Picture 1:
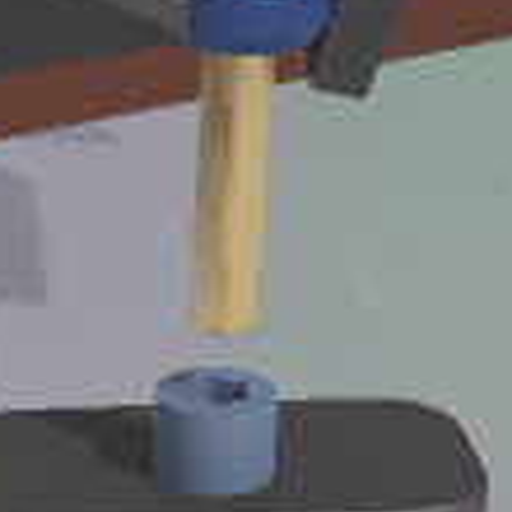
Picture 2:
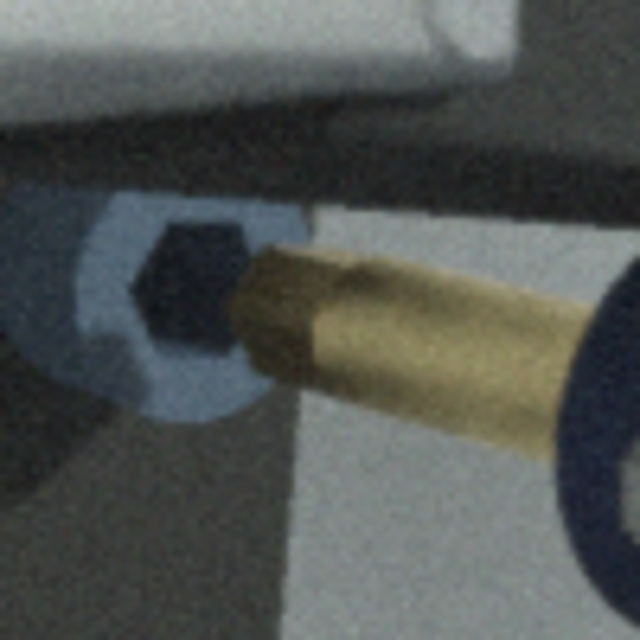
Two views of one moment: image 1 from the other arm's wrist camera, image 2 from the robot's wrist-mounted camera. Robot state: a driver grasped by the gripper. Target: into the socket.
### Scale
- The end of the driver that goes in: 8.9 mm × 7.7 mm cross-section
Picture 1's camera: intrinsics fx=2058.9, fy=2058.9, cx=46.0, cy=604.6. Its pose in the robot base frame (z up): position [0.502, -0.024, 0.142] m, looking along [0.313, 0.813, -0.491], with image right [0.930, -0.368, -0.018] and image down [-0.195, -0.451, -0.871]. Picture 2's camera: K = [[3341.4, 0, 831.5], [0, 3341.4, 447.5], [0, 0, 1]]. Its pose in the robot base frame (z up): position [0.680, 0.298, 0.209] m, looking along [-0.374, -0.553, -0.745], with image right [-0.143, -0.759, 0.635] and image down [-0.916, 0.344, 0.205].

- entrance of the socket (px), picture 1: (215, 391)
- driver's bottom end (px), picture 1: (222, 325)
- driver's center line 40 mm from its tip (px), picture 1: (240, 26)
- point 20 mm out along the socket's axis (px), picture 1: (219, 251)
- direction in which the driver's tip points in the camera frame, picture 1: [-0.01, 0.86, 0.52]
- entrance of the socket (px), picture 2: (198, 290)
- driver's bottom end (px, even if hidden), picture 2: (284, 308)
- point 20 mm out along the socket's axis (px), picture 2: (371, 349)
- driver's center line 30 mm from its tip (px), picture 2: (591, 390)
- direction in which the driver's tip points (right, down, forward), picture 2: [-0.66, -0.18, 0.73]
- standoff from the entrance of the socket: 10 mm
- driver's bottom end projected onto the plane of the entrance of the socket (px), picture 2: (203, 280)
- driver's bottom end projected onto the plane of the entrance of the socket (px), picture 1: (220, 391)
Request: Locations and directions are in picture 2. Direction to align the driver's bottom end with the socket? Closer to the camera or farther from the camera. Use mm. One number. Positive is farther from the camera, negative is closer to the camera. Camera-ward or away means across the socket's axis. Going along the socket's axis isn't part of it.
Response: 0
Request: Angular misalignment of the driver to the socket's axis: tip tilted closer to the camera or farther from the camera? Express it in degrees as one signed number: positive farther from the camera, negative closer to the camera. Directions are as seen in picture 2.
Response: -1
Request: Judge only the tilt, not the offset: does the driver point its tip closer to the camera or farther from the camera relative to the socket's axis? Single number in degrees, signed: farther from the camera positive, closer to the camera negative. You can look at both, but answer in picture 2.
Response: -1
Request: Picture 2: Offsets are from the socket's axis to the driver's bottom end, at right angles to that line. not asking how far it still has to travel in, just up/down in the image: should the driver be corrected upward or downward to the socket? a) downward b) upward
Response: a
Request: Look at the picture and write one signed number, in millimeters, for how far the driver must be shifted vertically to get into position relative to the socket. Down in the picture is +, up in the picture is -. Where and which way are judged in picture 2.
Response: +1 mm
